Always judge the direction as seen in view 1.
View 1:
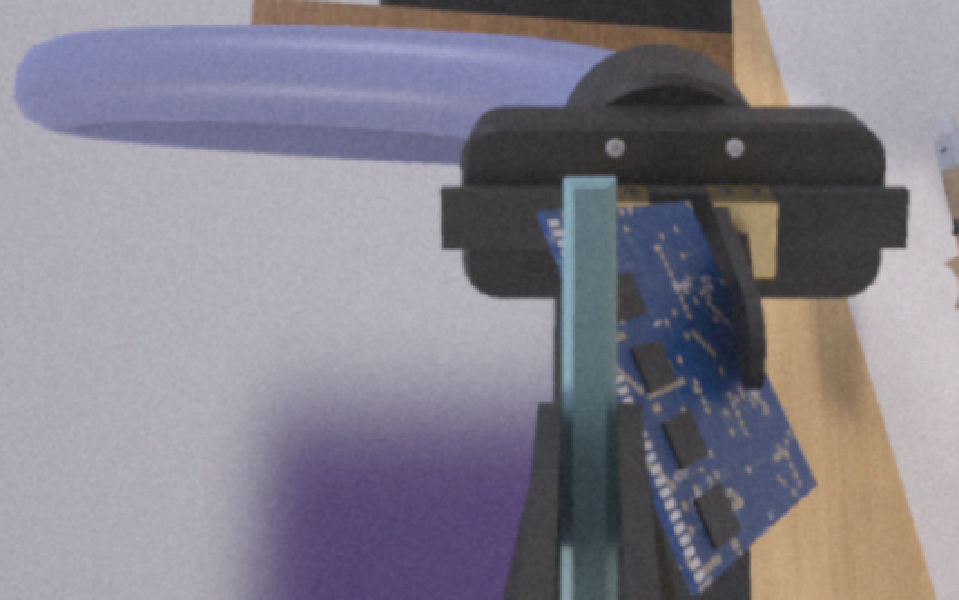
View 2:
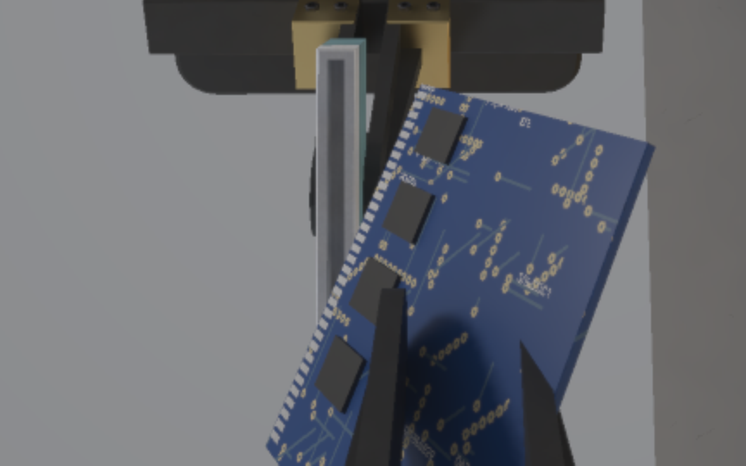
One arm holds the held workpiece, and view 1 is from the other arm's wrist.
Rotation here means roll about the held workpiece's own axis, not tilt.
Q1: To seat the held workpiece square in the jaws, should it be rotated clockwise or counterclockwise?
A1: clockwise
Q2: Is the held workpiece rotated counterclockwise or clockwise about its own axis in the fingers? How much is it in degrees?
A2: counterclockwise, 26 degrees
